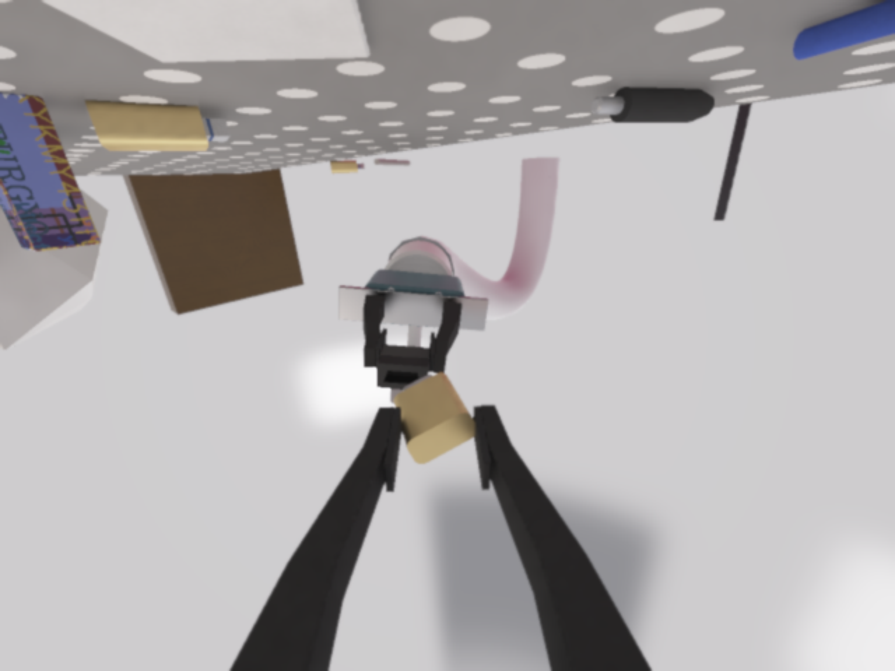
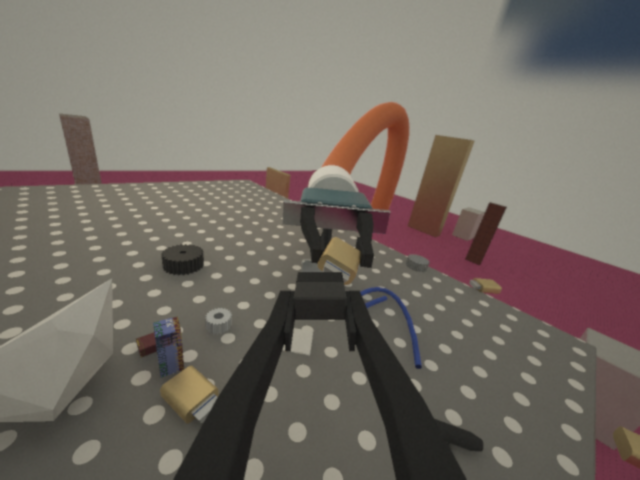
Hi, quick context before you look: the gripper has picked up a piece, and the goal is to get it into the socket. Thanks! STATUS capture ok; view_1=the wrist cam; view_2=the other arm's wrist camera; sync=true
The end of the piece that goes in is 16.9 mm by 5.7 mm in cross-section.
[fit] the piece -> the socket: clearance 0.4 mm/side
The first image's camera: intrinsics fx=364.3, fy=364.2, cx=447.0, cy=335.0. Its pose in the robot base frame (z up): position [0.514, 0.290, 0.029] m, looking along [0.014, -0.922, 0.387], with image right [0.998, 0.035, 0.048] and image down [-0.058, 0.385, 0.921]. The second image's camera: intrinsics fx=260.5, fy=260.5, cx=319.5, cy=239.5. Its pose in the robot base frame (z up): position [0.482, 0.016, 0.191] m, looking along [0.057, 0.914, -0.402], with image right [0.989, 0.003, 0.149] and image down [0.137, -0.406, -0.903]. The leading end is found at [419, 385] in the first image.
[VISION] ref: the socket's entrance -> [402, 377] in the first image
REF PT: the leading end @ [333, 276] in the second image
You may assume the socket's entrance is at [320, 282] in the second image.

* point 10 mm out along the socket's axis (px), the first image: [400, 388]
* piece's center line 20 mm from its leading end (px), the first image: [430, 410]
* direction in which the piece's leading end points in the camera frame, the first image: [-0.28, -0.38, 0.88]
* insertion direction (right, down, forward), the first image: [-0.03, -0.36, 0.93]
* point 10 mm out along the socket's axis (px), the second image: [320, 273]
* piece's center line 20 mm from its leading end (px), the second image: [339, 261]
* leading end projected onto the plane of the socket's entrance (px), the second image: [334, 288]
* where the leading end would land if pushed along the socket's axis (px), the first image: [420, 371]
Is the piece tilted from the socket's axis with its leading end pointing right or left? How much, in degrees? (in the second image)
15° left
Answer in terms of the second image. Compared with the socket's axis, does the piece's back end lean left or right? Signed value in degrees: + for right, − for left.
15
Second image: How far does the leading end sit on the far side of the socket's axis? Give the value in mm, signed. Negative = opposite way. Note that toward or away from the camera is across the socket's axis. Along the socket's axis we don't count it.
4.3
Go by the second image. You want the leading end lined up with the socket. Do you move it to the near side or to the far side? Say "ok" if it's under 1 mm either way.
near side
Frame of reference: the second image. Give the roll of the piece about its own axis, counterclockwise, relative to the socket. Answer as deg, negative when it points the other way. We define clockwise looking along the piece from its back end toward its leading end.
28
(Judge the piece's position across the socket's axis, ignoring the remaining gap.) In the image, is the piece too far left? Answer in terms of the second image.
No
